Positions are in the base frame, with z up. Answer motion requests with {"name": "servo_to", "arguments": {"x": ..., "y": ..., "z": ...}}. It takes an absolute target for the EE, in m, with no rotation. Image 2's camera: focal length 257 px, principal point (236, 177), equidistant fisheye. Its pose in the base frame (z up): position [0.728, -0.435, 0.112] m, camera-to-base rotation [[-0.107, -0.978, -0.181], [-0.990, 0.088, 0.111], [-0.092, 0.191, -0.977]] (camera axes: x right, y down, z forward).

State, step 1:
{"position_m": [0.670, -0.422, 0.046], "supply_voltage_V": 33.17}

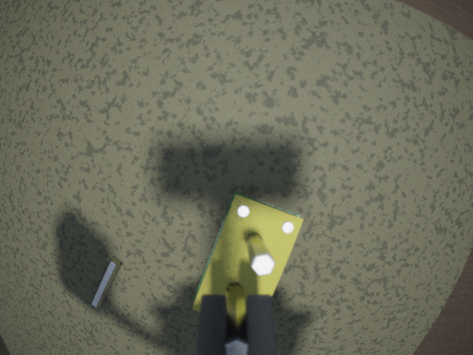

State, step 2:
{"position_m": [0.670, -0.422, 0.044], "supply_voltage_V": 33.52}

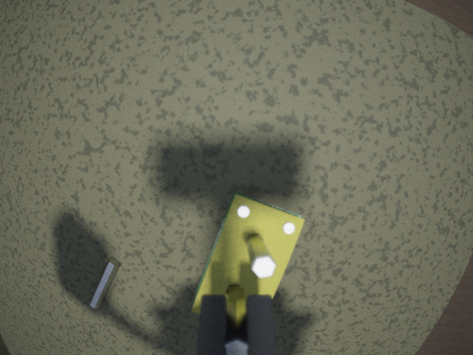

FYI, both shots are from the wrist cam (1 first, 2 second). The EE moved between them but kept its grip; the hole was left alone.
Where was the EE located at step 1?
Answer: [0.670, -0.422, 0.046]
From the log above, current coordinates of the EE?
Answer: [0.670, -0.422, 0.044]
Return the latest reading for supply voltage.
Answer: 33.52 V
